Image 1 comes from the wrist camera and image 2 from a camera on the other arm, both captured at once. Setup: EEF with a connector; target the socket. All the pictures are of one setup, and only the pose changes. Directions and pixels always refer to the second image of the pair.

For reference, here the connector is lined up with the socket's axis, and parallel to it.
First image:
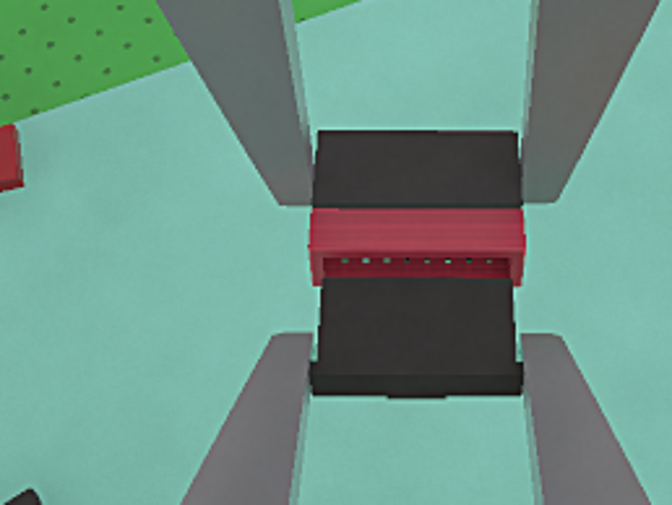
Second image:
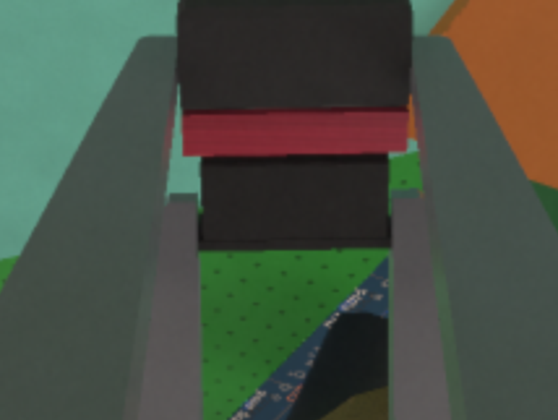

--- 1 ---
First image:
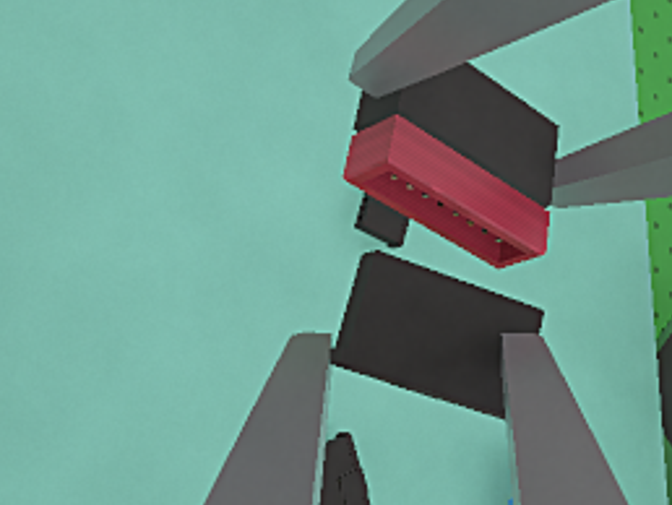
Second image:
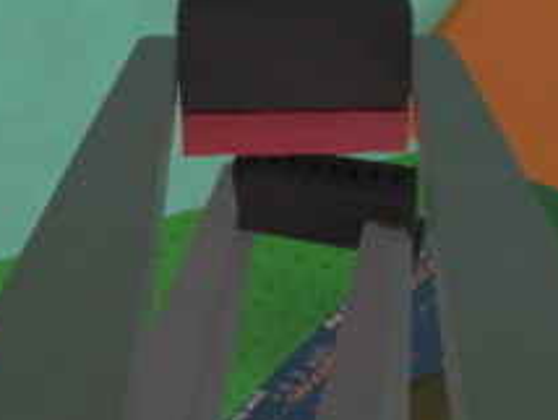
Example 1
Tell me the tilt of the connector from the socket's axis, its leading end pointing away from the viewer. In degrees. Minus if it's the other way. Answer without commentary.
-15.0

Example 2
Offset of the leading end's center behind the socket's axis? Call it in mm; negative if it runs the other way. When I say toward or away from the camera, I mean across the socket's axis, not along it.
2

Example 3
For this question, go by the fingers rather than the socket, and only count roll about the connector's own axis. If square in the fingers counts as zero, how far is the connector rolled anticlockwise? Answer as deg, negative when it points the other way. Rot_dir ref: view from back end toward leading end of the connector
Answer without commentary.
-24.5

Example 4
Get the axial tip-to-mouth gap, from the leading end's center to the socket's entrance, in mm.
8

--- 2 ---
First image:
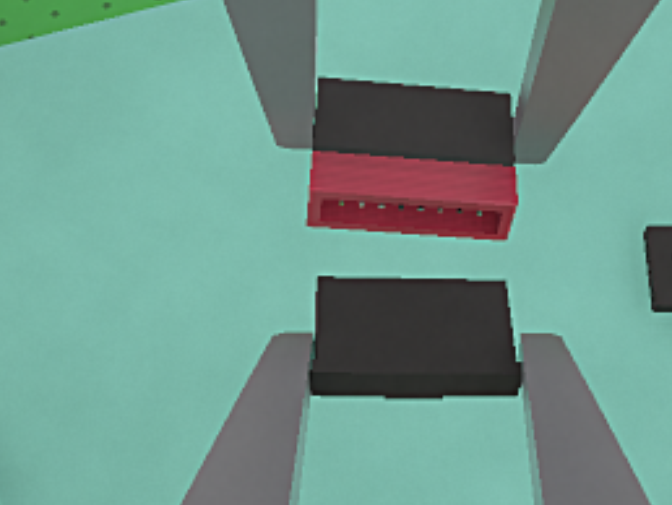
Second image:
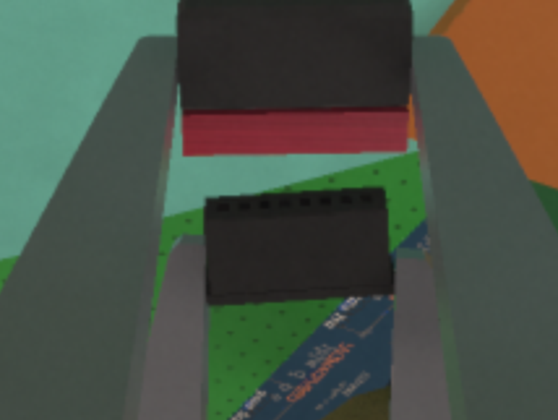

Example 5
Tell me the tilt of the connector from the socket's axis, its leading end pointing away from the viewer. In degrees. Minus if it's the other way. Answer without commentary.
2.0

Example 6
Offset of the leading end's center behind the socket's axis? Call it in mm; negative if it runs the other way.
0

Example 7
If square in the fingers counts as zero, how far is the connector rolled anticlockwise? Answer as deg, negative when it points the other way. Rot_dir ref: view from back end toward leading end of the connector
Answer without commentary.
-6.5

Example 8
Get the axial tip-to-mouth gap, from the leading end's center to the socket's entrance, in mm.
13
